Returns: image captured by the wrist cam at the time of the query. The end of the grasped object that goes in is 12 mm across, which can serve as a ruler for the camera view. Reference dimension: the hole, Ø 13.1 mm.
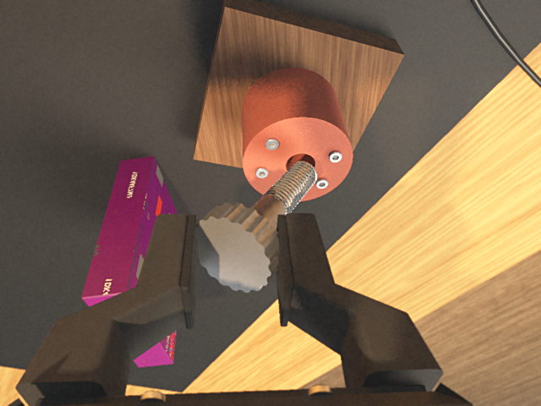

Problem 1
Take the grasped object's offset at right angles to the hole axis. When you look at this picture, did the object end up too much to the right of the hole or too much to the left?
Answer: right

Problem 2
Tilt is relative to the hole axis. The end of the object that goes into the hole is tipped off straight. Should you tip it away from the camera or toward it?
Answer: toward

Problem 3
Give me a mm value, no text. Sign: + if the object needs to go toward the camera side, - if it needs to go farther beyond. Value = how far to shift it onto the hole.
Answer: -4

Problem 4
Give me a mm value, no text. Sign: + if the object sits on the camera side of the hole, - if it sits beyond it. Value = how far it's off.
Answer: 4

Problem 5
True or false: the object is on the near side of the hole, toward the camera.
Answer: True

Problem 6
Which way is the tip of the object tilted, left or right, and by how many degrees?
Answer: Right, 28 degrees
